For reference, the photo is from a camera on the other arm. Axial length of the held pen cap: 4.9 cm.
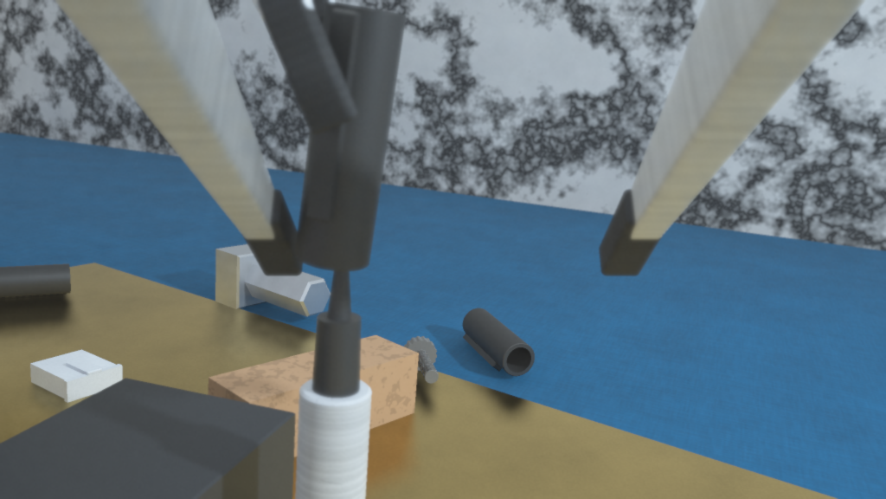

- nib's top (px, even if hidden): [341, 268]
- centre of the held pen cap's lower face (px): [332, 259]
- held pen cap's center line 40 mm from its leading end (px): [359, 60]
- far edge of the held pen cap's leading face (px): [333, 249]
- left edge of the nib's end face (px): [334, 267]
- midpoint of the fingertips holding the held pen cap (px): [347, 118]
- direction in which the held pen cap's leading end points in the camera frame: [-0.17, 0.95, 0.26]
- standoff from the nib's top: 3.2 mm
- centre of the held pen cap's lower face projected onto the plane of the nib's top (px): [331, 274]

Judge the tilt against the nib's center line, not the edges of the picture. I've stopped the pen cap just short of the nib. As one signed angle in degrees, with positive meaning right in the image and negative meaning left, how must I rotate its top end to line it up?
-5°

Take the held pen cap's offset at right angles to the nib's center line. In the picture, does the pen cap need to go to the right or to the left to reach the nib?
It needs to go to the right.

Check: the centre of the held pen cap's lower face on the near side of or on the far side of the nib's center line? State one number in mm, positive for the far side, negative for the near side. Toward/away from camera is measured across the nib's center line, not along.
-5.6

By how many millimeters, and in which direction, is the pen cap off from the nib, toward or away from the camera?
5.6 mm toward the camera

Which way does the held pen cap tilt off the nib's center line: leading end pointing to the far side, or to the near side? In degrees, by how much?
far side, 3°

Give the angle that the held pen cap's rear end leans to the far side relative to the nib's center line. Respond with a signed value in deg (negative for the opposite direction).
-3
